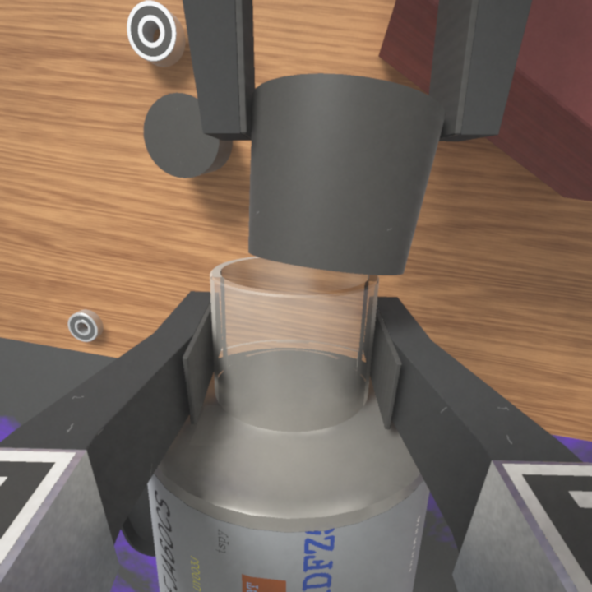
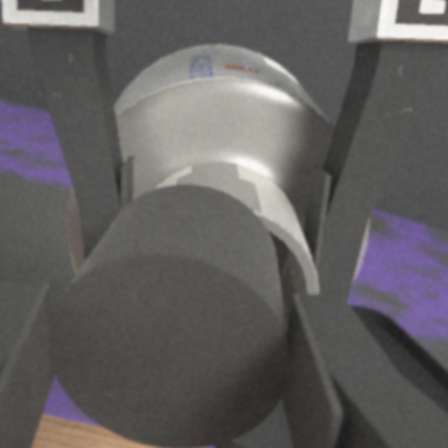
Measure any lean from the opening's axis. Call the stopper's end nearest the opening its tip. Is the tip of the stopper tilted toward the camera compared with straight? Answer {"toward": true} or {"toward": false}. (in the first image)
{"toward": true}

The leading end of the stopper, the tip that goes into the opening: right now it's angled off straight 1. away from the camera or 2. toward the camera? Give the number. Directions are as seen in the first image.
2

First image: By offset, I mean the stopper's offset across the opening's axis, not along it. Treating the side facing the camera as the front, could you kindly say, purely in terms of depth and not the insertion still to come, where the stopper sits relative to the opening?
In front of it

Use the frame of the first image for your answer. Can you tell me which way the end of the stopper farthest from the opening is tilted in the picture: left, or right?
Right

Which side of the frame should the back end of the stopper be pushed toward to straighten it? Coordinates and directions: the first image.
Left

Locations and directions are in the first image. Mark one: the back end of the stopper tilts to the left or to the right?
right

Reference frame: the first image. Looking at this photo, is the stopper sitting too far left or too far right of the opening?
It's sitting too far right.

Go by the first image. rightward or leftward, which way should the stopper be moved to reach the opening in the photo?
leftward
